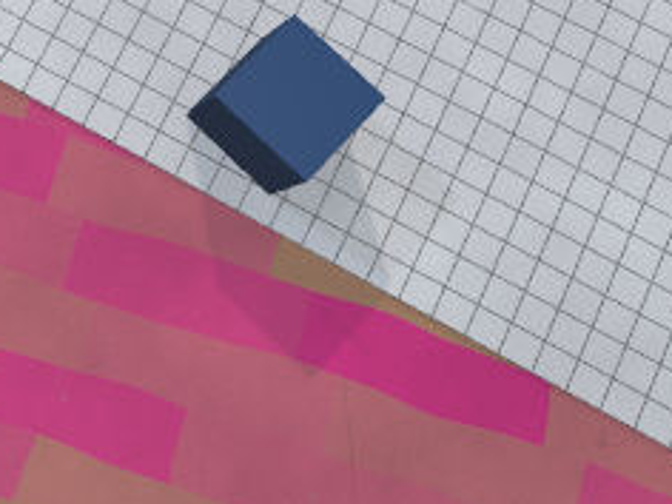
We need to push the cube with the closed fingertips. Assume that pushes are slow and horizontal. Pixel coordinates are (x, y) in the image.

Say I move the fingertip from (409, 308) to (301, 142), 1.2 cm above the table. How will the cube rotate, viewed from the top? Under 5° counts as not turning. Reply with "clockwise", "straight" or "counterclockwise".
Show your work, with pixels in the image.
In the image, it goes mostly up.
The center of mass is at (281, 107).
The push's line passes through the center of mass.
Pushing up, through the center of mass, slides it with almost no turn.
Answer: straight
